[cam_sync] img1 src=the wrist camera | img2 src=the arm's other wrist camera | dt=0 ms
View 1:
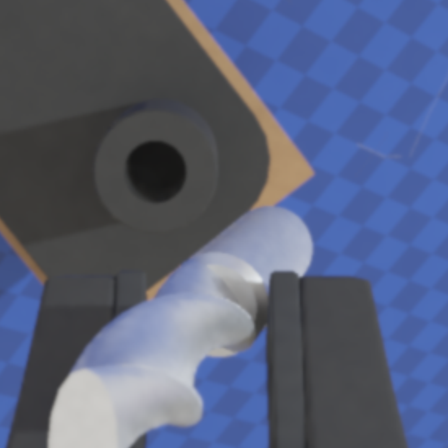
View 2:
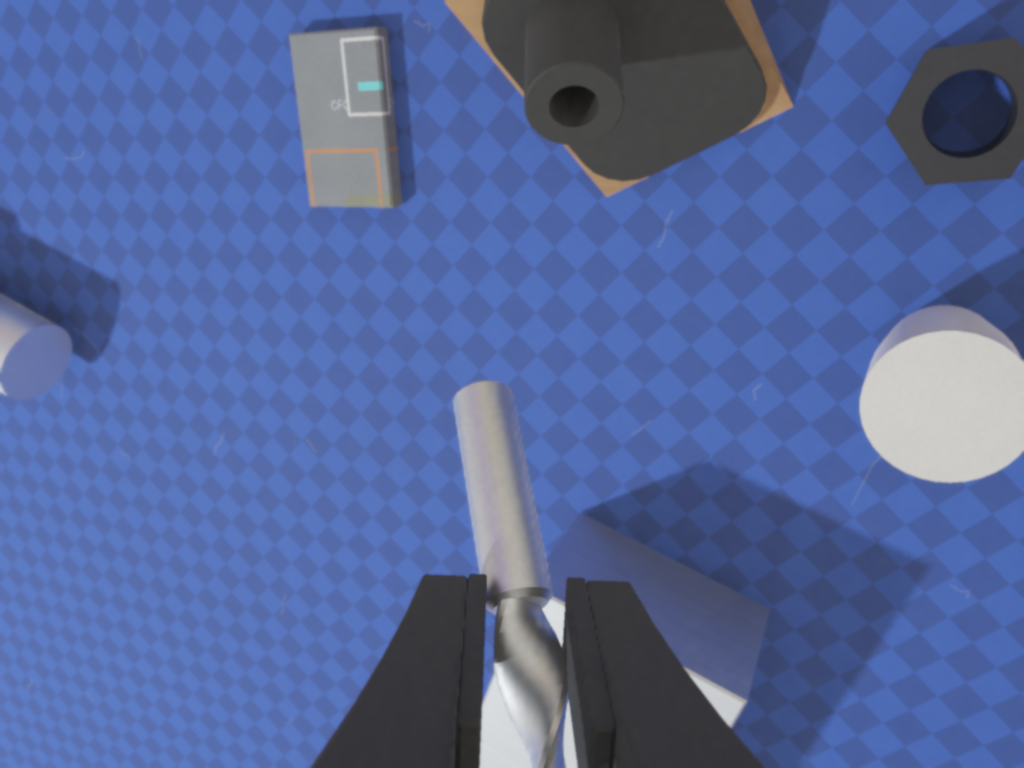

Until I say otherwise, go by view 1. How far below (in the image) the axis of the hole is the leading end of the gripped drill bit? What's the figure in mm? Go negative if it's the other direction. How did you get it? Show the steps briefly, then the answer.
Leading end at [271, 246], hole at [155, 171]
Gap along the axis ≈ 64.9 mm
Pushed straight in, it lands at [252, 173]
Its miss has a component of 2.0 px down in the image
Scale that way ≈ 6.74 px/mm
Offset = 2.0 / 6.74 = 0.3 mm
Answer: 0.3
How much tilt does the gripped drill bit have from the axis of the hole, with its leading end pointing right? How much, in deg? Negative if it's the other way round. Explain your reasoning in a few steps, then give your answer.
Leading end at [271, 246]
50 mm back along its center line: [164, 359]
If it were straight, that would be at [303, 369]
The difference has a component of 138.9 px left
At about 14.74 px/mm, that's 138.9 / 14.74 = 9.4 mm
Its back end leans asin(9.4 / 50) = 11° that way, so its leading end points right
Answer: 11
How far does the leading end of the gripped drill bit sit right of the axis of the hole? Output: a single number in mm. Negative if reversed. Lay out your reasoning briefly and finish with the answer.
Leading end at [271, 246], hole at [155, 171]
Gap along the axis ≈ 64.9 mm
Pushed straight in, it lands at [252, 173]
Its miss has a component of 96.8 px right
Scale that way ≈ 6.76 px/mm
Offset = 96.8 / 6.76 = 14.3 mm
Answer: 14.3
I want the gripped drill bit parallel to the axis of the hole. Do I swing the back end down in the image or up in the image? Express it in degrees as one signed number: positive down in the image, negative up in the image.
1
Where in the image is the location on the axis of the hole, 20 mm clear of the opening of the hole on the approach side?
[149, 188]
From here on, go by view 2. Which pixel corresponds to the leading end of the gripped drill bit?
[482, 393]
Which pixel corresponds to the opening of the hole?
[574, 106]
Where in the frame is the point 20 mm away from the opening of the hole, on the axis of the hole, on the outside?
[576, 181]
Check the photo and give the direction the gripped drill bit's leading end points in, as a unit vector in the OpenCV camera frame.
[-0.17, -0.82, 0.54]
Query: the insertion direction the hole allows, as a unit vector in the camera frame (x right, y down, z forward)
[0.02, -0.82, 0.57]
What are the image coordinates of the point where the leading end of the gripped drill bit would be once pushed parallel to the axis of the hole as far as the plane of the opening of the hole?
[496, 101]
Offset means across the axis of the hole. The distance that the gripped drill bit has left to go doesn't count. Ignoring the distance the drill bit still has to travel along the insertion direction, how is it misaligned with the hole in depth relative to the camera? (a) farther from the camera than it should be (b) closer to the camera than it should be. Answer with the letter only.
b
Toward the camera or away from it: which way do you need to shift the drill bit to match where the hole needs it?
Away
